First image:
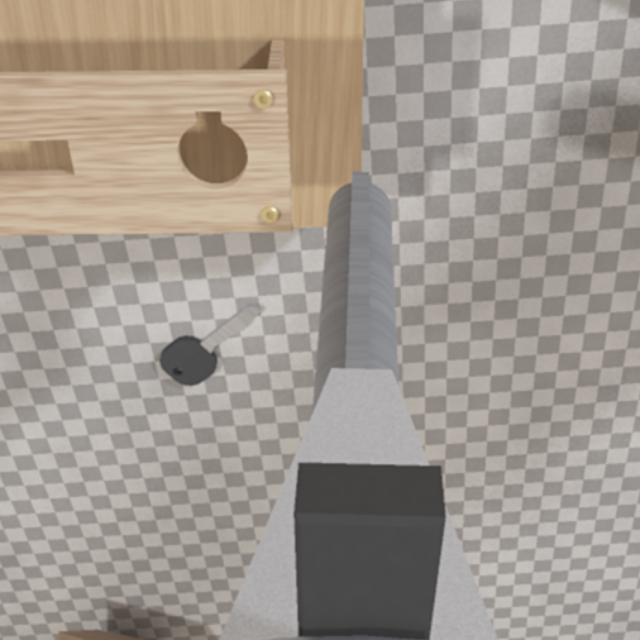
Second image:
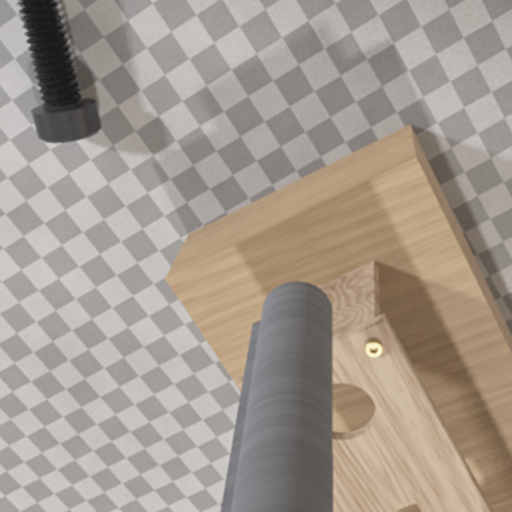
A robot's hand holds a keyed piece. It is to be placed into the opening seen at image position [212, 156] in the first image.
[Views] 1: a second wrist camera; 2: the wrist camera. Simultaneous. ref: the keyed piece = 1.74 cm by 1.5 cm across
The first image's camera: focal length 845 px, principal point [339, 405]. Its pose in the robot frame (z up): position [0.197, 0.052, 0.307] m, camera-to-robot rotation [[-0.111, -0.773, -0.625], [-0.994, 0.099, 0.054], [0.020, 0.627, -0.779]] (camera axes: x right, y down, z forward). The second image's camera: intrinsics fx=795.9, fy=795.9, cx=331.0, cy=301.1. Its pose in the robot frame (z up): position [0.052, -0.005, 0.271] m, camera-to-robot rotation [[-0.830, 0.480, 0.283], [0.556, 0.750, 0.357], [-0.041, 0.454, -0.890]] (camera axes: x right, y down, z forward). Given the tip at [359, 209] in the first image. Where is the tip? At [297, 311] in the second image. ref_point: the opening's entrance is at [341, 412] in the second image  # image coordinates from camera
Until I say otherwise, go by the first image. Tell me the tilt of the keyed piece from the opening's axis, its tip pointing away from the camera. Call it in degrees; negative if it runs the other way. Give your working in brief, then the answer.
If it were straight, the keyed piece would be seen about 26° from end-on
It's seen about 27° from end-on
Its back end leans 27 - 26 = 1° away from the camera, so its tip points toward the camera
So: -1
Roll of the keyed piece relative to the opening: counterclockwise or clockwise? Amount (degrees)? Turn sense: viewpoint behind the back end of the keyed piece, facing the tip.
Clockwise, 1°
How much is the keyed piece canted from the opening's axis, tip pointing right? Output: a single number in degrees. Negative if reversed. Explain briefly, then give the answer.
Tip at [359, 209]
50 mm back along its center line: [357, 331]
If it were straight, that would be at [369, 326]
The difference has a component of 11.6 px left
At about 5.19 px/mm, that's 11.6 / 5.19 = 2.2 mm
Its back end leans asin(2.2 / 50) = 3° that way, so its tip points right
So: 3
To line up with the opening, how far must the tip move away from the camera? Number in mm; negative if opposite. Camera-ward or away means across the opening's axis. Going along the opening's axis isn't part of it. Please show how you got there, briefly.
The first image: tip at [359, 209], opening at [212, 156]
The second image: tip at [297, 311], opening at [341, 412]
Let g be the gap along the axis, d the offset away from the first image's camera, and s the offset to the right in the first image
s ≈ 36.0 mm
In the first image it looks 2.2 mm out along the axis: 0.4 g + 0.9 d - 0.19 s = 2.2
In the second image it looks -20.8 mm out along the axis: 0.57 g - 0.33 d - 0.75 s = -20.8
Solving: g = 13.3 mm, d = 4.1 mm
So: -4.1
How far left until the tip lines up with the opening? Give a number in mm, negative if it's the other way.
36.0
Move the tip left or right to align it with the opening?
Left
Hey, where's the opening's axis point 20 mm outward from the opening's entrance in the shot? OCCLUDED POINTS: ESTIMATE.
[204, 191]
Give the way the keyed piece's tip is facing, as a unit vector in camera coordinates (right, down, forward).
[0.03, -0.64, 0.77]
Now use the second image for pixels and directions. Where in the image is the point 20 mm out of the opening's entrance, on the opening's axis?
[339, 463]
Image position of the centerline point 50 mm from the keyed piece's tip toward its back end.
[285, 467]
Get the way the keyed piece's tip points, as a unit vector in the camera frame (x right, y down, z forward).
[0.00, -0.48, 0.88]
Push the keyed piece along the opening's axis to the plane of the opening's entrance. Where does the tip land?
[302, 283]
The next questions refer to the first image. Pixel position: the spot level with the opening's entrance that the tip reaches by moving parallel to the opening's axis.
[357, 185]
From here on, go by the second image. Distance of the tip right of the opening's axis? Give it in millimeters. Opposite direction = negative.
-12.3
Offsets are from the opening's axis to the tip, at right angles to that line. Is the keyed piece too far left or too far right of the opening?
left
